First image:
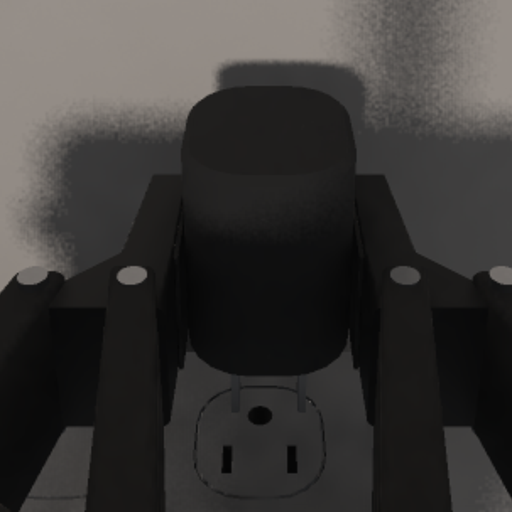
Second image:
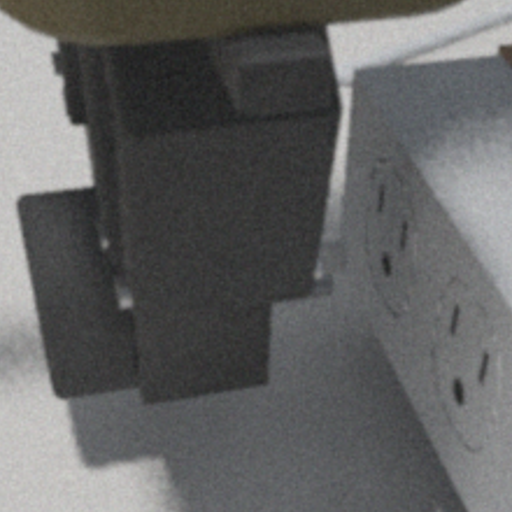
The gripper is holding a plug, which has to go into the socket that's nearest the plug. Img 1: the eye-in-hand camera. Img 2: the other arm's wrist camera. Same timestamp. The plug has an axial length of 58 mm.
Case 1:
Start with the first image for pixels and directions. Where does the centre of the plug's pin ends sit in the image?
(268, 382)
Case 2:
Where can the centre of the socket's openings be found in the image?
(259, 438)
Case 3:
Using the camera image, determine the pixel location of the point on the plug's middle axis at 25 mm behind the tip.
(268, 280)
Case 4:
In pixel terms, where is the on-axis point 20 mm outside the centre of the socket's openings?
(259, 360)
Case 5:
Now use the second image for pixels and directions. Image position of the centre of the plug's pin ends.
(332, 258)
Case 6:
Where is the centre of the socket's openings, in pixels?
(389, 239)
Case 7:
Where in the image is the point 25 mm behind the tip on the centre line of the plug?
(208, 276)
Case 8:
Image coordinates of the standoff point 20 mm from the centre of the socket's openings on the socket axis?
(291, 253)
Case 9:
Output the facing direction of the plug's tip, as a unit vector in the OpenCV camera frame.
[0.96, -0.19, 0.22]
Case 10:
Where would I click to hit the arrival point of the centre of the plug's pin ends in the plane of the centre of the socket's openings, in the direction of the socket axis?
(384, 251)
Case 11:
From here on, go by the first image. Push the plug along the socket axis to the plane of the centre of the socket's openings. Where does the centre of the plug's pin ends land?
(268, 422)
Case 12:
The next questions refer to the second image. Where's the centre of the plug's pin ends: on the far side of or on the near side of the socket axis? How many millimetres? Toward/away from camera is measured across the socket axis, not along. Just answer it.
Far side, 3.8 mm
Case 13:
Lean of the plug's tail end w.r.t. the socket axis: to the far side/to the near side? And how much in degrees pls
0.0 degrees
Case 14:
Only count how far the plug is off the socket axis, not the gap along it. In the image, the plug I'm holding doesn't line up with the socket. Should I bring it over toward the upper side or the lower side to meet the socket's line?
upper
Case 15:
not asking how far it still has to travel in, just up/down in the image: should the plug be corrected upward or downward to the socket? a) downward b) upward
b
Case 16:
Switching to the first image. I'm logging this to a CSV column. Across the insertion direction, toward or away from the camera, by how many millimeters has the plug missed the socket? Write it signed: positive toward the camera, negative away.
-3.9
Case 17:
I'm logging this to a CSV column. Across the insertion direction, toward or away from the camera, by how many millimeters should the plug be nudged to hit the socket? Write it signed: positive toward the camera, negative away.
3.9
